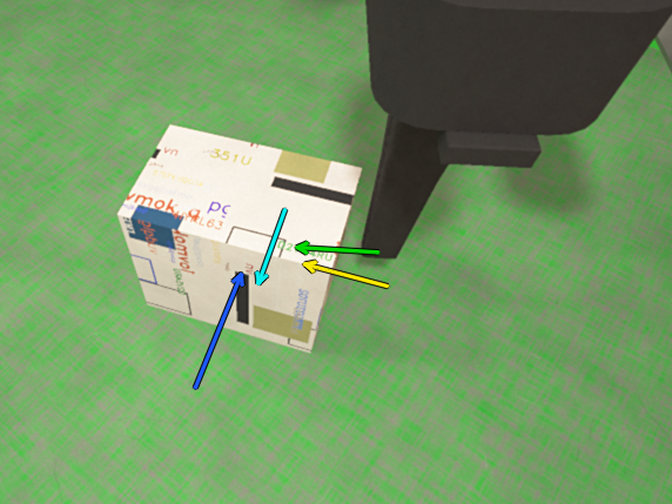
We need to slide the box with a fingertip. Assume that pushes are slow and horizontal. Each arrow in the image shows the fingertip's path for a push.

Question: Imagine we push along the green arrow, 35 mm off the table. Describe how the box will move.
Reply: It slides along with almost no turn.

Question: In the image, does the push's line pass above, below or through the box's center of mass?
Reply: Through it

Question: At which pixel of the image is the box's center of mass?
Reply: [243, 243]

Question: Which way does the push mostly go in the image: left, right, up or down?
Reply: left
